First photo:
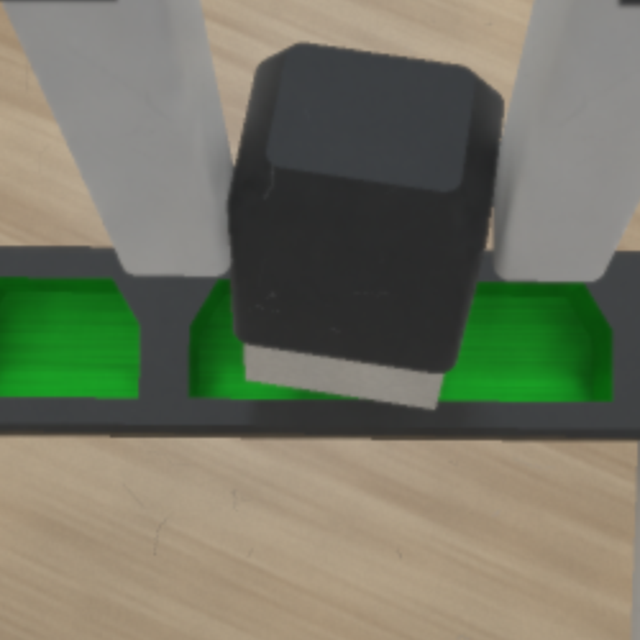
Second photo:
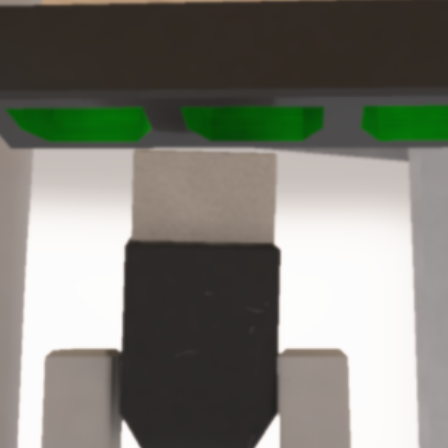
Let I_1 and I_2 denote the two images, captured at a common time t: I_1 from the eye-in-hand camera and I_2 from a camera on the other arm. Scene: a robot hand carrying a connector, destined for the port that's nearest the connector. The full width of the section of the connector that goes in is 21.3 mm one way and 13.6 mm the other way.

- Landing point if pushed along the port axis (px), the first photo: (348, 345)

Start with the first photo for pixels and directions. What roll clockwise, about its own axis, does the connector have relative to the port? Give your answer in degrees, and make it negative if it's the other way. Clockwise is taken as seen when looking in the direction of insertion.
9
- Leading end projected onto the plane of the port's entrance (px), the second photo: (205, 123)
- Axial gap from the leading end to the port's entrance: 4.9 mm
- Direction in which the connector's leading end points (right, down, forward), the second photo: [0.03, -1.00, 0.02]
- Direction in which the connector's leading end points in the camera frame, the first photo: [-0.02, 0.43, 0.90]
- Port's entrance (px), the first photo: (282, 339)
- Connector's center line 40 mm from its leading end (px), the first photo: (369, 144)

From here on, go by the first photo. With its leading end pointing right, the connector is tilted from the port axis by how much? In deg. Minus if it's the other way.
-2
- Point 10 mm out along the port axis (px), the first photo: (279, 329)
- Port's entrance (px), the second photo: (254, 124)
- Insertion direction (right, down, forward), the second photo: [0.03, -0.93, 0.38]
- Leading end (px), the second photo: (204, 152)
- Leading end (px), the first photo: (349, 341)

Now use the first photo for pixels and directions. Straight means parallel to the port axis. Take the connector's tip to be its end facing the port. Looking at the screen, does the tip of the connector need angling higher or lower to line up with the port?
Higher
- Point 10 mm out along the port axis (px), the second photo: (253, 184)
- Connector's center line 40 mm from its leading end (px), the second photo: (197, 409)

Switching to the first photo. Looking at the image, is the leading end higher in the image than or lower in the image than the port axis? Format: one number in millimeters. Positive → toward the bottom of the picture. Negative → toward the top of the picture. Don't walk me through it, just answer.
0.8

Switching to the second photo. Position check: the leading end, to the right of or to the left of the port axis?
Left
